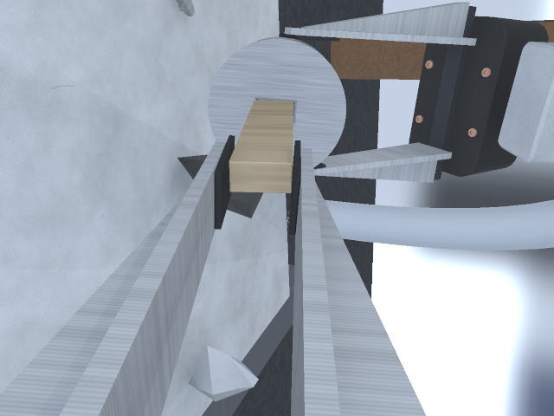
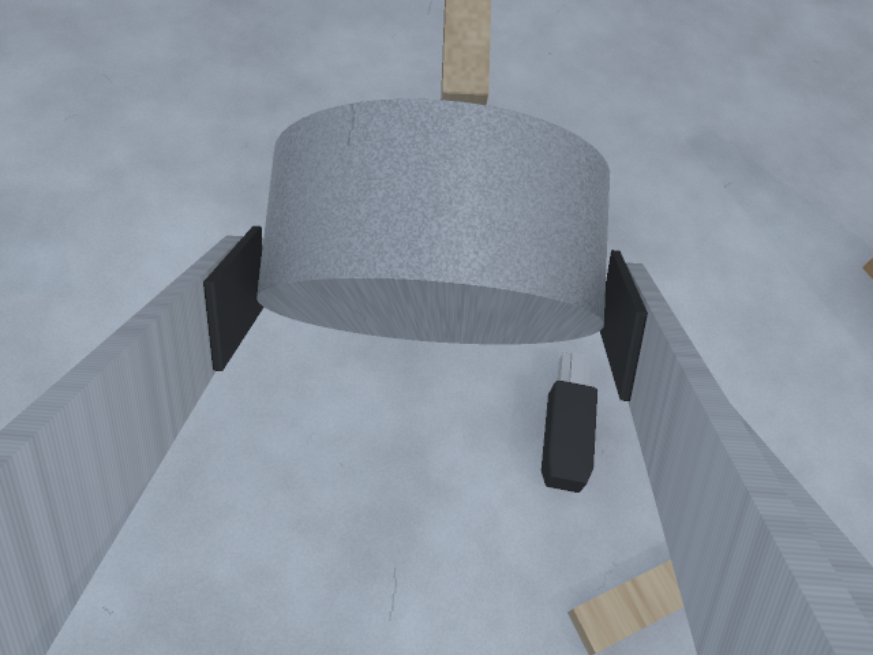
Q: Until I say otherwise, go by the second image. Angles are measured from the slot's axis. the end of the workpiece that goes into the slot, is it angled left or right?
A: right
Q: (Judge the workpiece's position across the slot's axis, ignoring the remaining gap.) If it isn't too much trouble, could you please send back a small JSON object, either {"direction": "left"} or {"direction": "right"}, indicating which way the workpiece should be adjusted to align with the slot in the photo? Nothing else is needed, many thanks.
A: {"direction": "left"}
